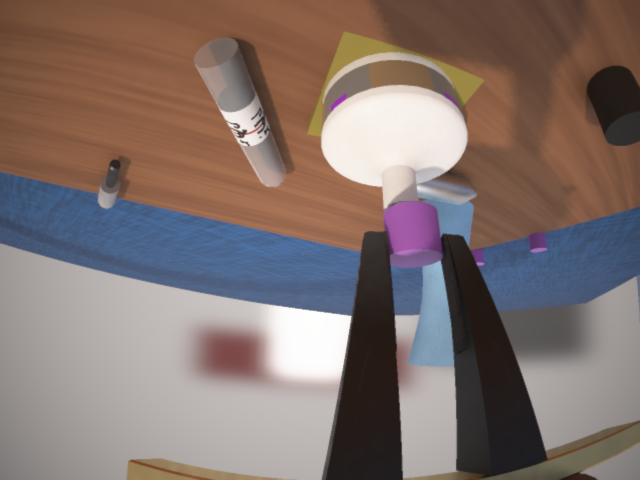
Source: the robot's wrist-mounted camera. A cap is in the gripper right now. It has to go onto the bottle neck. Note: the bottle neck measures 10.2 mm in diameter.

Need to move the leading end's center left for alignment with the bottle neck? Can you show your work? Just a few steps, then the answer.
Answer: Leading end at [410, 213], bottle neck at [401, 210]
Gap along the axis ≈ 2.4 mm
Pushed straight on, it lands at [409, 205]
Its miss has a component of 8.4 px right
Scale that way ≈ 3.56 px/mm
Offset = 8.4 / 3.56 = 2.4 mm
=> Yes

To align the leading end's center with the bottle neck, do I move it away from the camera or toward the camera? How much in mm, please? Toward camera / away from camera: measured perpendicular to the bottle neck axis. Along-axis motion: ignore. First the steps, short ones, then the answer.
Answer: Leading end at [410, 213], bottle neck at [401, 210]
Gap along the axis ≈ 2.4 mm
Pushed straight on, it lands at [409, 205]
Its miss has a component of 3.6 px toward the camera
Scale that way ≈ 1.62 px/mm
Offset = 3.6 / 1.62 = 2.2 mm
=> 2.2 mm away

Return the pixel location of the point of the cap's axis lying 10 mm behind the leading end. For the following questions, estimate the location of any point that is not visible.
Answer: [413, 248]

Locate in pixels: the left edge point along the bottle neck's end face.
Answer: [383, 211]

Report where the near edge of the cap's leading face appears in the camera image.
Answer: [409, 200]

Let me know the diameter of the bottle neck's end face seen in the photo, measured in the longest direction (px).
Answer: 36

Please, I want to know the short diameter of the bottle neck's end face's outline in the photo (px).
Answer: 16

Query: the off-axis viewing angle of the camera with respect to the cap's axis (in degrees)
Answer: 64

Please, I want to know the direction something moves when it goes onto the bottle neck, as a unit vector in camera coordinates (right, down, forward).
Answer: [0.03, -0.93, 0.37]

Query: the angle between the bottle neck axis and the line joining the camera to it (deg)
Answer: 63

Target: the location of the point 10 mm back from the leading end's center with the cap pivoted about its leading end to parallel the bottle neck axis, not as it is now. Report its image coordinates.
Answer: [413, 248]

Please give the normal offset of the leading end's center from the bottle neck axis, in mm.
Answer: 3.3

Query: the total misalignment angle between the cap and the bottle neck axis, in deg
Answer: 0
